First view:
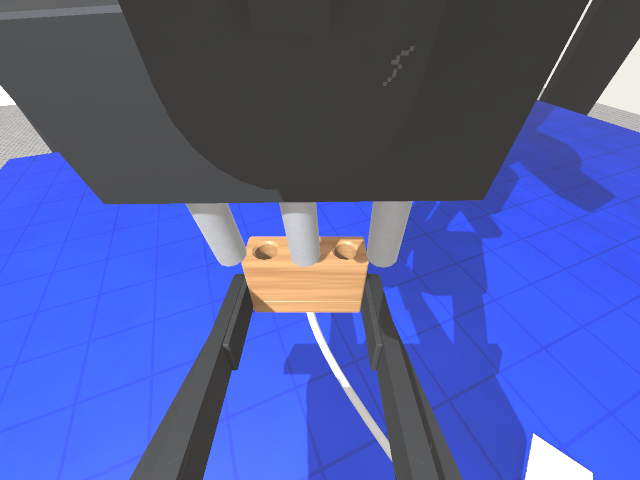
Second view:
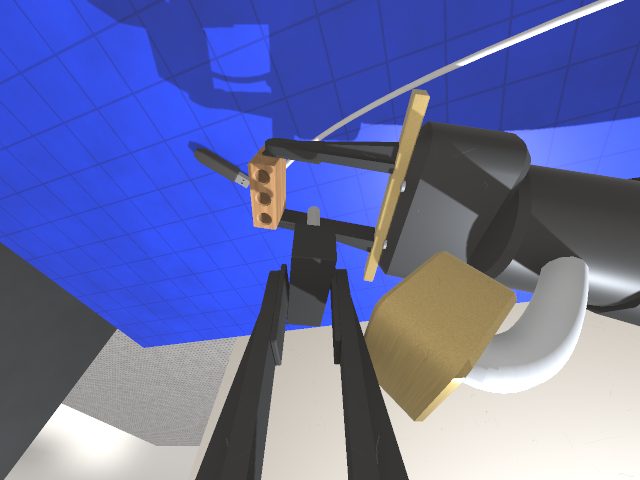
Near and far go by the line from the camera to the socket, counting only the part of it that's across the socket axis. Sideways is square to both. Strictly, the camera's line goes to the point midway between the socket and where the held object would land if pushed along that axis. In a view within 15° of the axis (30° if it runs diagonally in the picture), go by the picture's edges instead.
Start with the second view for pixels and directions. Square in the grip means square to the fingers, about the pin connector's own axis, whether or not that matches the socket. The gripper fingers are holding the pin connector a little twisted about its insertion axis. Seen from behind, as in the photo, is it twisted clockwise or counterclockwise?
Clockwise
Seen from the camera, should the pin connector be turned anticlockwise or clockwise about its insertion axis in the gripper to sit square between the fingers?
Anticlockwise
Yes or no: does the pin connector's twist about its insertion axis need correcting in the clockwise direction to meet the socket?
No
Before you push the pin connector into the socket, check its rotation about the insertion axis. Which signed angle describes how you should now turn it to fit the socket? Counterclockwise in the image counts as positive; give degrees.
+3°
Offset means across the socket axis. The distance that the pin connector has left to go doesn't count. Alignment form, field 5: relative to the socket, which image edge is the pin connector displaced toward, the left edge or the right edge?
Right edge
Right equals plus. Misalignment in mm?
26 mm
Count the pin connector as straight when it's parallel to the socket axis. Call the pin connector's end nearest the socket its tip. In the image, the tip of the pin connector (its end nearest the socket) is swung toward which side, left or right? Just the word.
left
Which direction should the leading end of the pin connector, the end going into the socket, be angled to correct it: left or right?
right
